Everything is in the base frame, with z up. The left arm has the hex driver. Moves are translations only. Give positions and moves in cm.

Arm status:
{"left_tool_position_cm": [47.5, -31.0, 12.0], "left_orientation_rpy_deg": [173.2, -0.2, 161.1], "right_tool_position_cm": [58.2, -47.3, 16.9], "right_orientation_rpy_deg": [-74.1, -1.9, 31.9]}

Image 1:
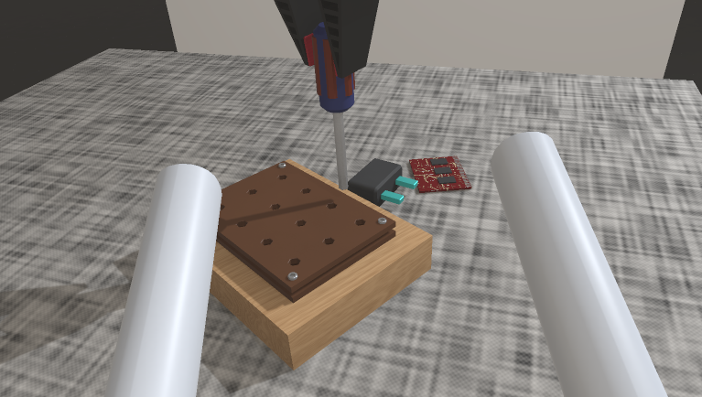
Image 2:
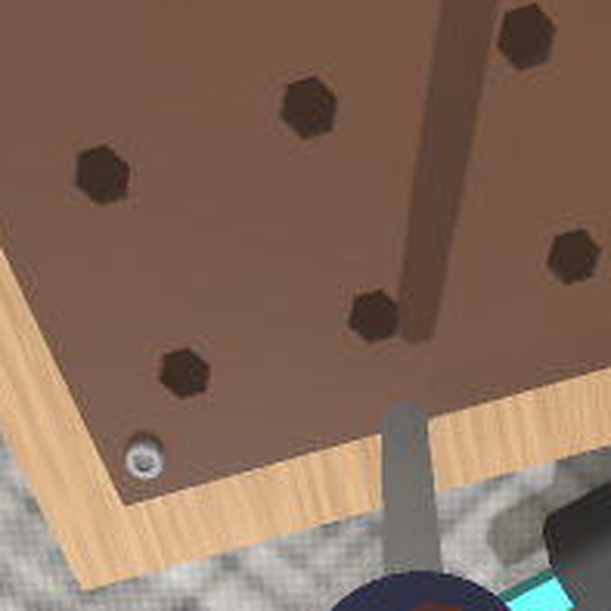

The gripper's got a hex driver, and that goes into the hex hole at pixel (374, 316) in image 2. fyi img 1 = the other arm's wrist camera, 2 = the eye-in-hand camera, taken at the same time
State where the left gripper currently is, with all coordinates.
[47.5, -31.0, 12.0]
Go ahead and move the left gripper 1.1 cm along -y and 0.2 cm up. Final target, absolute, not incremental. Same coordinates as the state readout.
[47.5, -32.1, 12.2]
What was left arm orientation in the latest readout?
[173.2, -0.2, 161.1]
